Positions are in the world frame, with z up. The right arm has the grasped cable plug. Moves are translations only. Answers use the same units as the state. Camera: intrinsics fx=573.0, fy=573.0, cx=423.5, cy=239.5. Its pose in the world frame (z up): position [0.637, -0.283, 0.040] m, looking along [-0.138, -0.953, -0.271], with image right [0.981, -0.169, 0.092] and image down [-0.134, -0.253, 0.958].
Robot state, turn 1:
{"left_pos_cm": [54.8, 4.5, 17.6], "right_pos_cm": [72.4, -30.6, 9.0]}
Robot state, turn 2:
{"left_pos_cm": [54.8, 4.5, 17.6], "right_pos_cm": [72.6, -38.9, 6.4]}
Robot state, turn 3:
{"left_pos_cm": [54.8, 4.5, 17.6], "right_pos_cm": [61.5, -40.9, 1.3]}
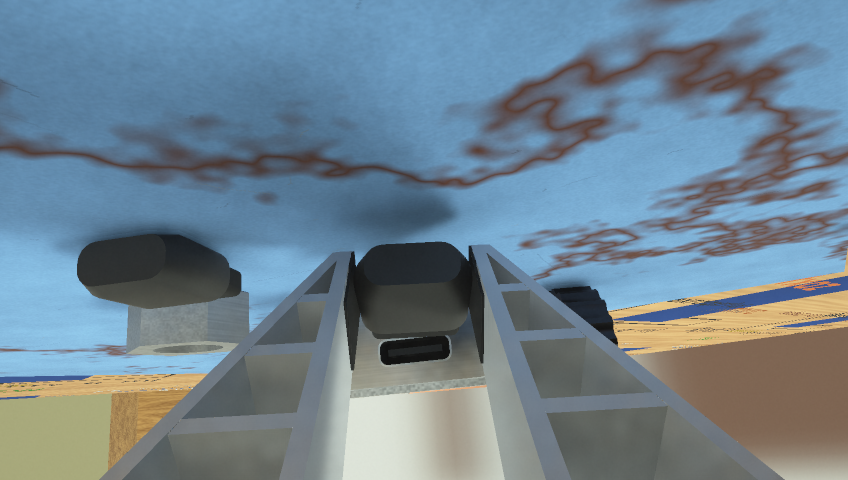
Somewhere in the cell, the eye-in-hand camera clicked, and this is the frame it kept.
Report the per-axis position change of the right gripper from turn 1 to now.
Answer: [-10.9, -10.3, -7.7]
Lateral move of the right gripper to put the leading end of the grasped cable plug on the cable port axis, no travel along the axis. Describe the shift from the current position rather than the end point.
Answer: [-0.8, 0.0, 0.3]
